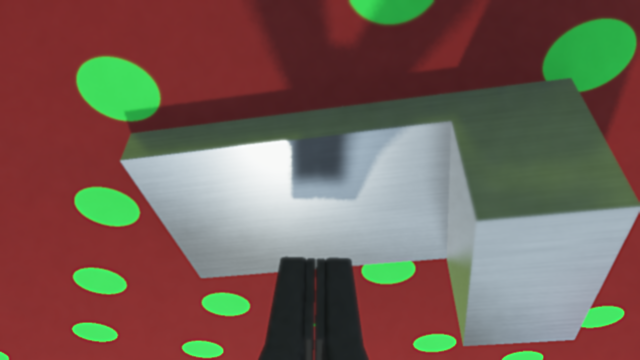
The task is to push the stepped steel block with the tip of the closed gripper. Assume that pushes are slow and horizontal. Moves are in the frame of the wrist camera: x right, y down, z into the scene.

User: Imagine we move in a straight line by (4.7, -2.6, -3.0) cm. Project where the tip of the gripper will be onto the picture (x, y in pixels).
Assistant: (552, 172)

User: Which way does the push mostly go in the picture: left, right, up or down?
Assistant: right

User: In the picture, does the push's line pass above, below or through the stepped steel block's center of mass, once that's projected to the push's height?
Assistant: Above it

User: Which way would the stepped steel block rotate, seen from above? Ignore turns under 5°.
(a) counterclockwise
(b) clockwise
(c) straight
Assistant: b

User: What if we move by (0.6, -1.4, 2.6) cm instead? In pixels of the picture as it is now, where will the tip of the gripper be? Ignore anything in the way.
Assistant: (334, 216)

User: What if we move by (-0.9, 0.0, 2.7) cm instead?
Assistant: (288, 259)
